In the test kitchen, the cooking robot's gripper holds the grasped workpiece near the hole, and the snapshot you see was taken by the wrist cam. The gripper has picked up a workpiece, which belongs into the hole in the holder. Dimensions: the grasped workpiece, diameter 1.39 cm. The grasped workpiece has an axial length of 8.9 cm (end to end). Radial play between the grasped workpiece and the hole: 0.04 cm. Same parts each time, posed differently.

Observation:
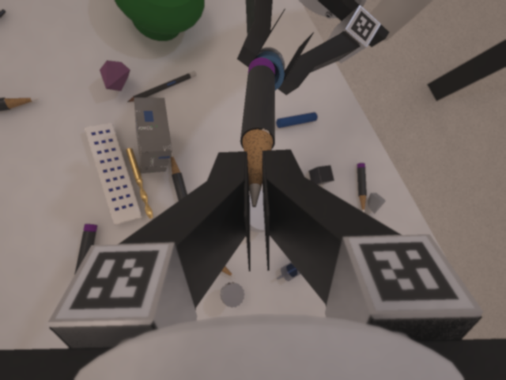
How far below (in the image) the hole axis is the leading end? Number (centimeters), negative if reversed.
-0.48

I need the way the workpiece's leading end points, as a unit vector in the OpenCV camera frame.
[0.06, -0.77, 0.63]

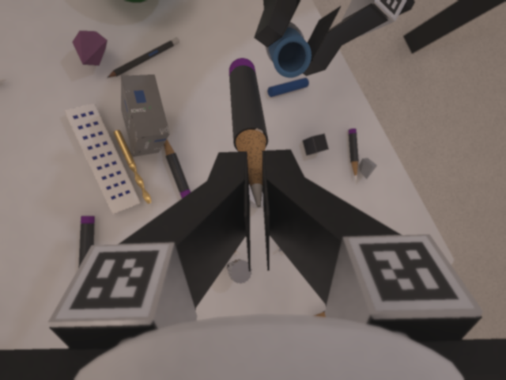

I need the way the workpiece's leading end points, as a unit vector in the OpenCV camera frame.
[-0.08, -0.77, 0.63]

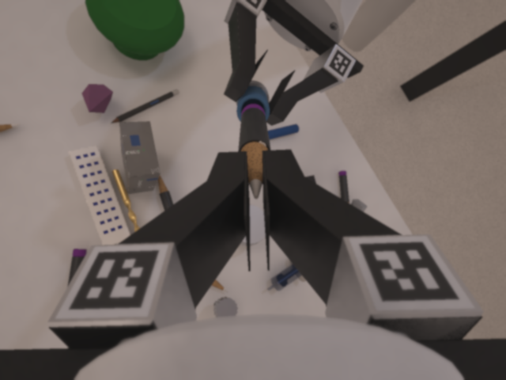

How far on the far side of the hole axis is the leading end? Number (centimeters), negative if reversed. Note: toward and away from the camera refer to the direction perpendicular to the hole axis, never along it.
0.00

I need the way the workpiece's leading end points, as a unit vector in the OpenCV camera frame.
[0.00, -0.53, 0.85]

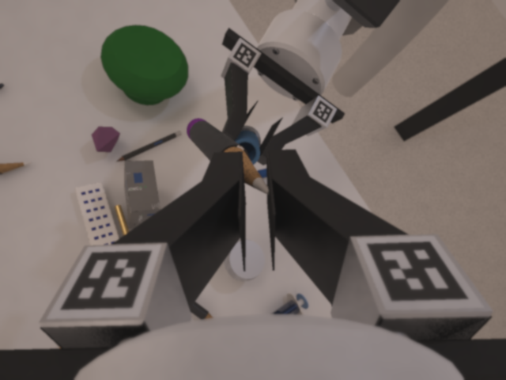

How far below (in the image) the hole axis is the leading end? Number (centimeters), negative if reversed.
-2.00

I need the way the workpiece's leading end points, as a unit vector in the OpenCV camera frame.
[-0.40, -0.41, 0.82]

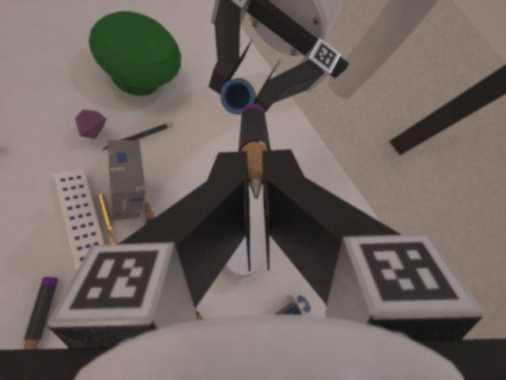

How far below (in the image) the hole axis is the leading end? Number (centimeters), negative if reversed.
1.03

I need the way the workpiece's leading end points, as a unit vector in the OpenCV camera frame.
[0.00, -0.53, 0.85]

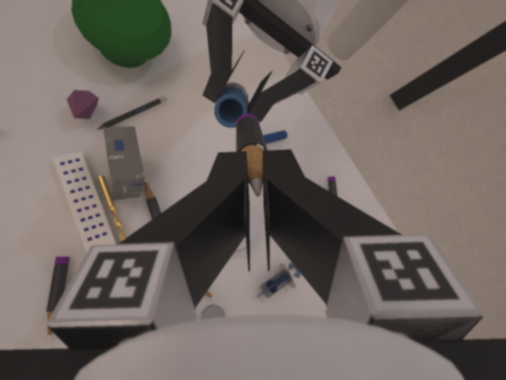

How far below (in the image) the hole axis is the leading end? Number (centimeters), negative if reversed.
0.60

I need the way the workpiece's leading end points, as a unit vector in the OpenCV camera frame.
[-0.04, -0.46, 0.89]

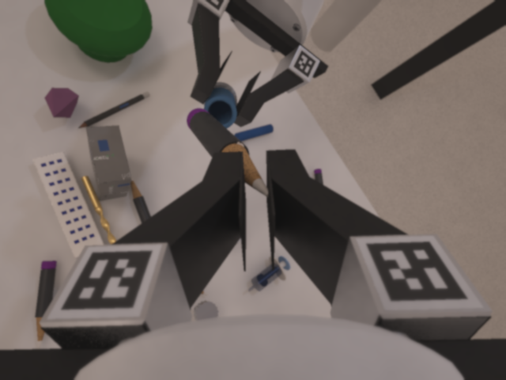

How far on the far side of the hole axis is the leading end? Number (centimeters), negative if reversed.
0.28

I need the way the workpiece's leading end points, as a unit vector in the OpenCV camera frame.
[-0.39, -0.48, 0.79]

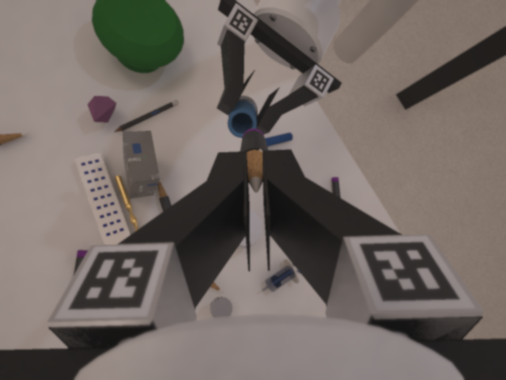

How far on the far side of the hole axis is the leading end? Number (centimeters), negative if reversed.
0.14

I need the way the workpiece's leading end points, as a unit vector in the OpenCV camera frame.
[0.01, -0.36, 0.93]
